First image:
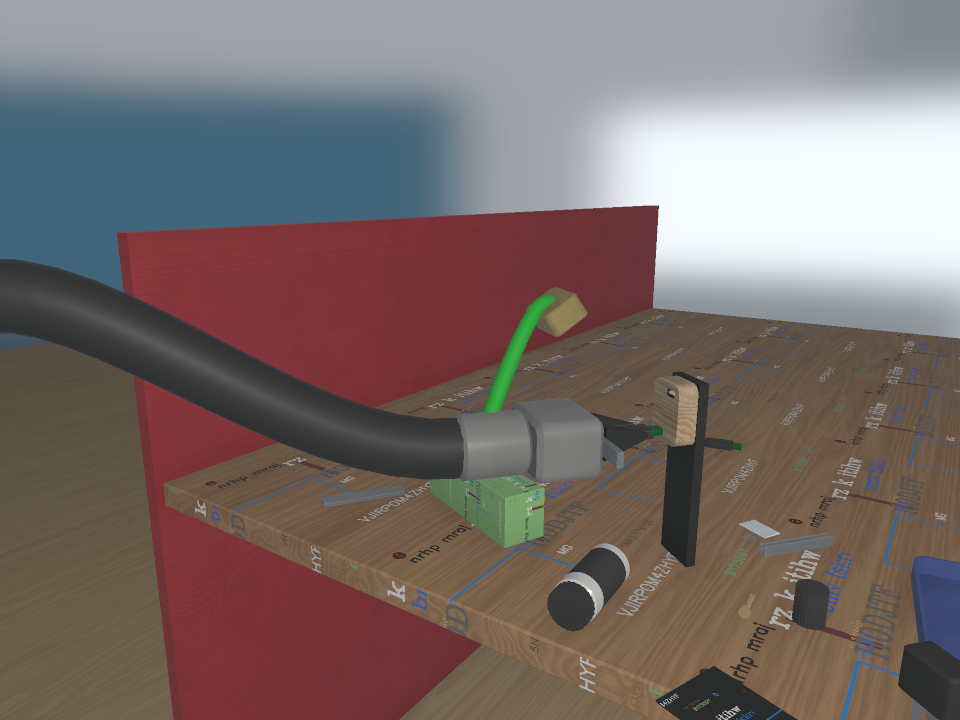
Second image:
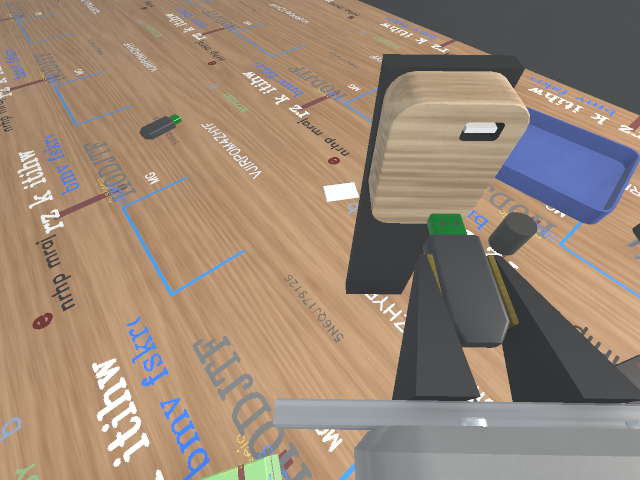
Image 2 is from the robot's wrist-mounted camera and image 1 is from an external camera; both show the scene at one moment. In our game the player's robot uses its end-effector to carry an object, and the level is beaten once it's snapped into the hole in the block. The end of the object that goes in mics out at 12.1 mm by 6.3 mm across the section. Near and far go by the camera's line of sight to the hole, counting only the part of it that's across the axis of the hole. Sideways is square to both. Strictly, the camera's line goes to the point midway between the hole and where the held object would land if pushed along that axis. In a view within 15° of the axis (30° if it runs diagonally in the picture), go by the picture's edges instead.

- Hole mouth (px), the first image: (670, 393)
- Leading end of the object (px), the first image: (659, 430)
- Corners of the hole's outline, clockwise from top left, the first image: (667, 387), (675, 391), (674, 399), (667, 395)
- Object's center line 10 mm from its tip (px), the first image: (649, 431)
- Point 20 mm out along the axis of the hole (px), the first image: (650, 395)
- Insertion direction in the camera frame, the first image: [0.97, -0.06, 0.25]
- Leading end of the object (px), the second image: (443, 218)
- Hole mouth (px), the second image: (481, 131)
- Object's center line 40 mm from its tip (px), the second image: (471, 316)
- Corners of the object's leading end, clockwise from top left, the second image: (430, 212), (461, 213), (455, 223), (425, 222)
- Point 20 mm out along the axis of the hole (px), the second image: (503, 176)
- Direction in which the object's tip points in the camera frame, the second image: [0.01, -0.82, 0.57]
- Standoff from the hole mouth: 7.5 mm
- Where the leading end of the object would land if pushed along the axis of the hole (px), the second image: (439, 203)
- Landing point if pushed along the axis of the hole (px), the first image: (667, 429)
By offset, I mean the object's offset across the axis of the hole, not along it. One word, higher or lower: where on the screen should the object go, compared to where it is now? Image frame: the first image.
higher
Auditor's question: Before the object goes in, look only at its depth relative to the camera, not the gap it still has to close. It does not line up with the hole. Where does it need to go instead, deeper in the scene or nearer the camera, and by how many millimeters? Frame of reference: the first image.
Nearer the camera, 13.4 mm
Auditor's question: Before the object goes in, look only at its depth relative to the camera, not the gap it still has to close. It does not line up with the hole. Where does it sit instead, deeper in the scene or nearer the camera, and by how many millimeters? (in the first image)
Deeper in the scene, 13.4 mm
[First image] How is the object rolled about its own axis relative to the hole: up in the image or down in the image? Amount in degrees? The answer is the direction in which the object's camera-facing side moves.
0 deg
